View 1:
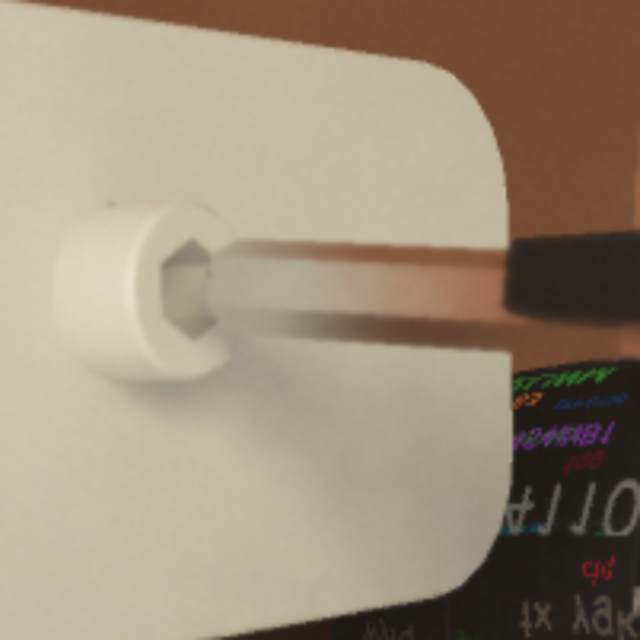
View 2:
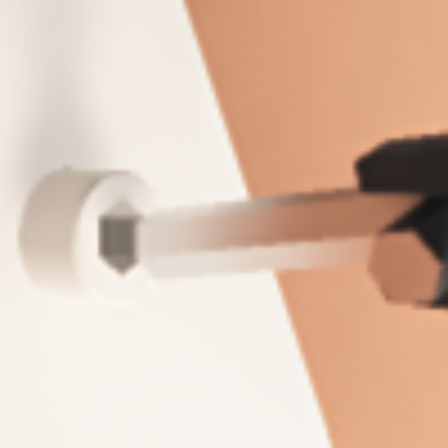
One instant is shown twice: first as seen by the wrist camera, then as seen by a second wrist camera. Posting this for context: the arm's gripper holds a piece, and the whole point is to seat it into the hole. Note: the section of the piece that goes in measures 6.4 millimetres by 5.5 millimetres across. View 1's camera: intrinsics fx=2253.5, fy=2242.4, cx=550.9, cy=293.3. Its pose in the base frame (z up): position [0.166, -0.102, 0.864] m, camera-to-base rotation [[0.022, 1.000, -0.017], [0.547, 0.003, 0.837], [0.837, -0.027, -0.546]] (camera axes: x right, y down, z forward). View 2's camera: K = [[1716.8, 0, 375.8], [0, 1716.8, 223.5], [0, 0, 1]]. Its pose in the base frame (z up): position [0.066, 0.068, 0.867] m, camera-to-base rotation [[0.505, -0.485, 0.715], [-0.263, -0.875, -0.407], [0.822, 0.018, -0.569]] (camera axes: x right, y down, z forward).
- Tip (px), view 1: (228, 285)
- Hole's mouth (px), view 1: (193, 290)
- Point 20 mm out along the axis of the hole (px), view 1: (435, 281)
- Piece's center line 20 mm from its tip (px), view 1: (490, 299)
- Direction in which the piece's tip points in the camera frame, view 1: [-0.87, -0.05, 0.48]
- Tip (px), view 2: (154, 245)
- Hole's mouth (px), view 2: (122, 237)
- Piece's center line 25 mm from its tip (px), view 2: (393, 221)
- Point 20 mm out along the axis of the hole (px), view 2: (302, 242)
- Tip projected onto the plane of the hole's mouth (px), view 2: (123, 244)
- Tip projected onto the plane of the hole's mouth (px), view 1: (187, 287)
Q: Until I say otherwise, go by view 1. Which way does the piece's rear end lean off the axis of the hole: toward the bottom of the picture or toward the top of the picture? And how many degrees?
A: Down, 4 degrees
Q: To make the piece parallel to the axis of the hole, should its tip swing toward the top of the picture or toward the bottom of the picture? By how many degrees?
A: Down, 4 degrees
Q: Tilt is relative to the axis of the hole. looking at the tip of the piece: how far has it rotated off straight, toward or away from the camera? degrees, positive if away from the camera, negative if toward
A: -4°
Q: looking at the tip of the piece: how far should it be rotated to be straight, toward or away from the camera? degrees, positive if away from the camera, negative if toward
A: +4°
